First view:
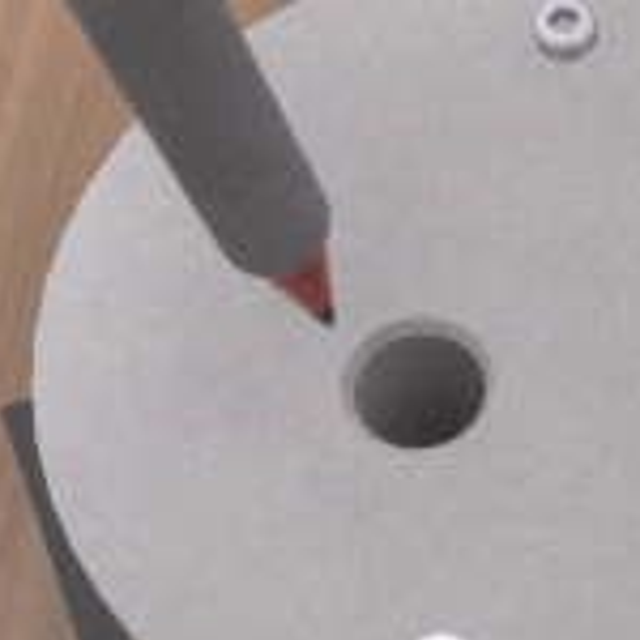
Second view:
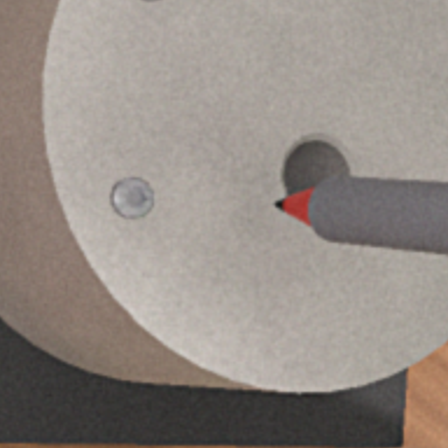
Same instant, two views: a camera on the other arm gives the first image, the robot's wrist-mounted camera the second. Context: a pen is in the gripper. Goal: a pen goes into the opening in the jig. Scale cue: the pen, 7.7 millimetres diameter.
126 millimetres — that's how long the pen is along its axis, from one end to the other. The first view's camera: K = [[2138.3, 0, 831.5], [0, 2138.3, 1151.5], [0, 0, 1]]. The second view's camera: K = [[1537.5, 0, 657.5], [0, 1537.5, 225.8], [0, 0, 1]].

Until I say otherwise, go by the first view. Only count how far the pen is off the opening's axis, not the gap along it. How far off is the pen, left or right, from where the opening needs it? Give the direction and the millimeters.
4.3 mm left
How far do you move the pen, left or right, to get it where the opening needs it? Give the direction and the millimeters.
4.3 mm right
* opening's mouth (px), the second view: [321, 177]
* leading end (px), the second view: [277, 204]
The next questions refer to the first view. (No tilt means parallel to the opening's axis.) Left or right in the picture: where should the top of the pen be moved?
Right
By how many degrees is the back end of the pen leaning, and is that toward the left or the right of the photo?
5°, toward the left.
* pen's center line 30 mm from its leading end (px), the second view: [434, 217]
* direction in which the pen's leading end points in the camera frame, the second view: [-0.72, -0.06, 0.69]
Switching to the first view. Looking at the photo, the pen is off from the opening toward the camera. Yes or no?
No
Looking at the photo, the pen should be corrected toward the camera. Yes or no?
Yes
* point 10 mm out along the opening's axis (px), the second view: [363, 171]
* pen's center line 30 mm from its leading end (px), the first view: [169, 40]
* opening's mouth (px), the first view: [417, 384]
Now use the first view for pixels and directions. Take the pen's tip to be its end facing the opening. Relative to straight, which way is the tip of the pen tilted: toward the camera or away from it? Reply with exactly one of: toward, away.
away
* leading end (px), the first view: [330, 322]
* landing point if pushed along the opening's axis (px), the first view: [333, 332]
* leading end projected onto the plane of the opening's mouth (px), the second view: [272, 204]
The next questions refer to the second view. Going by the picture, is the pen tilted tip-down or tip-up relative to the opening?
tip-up
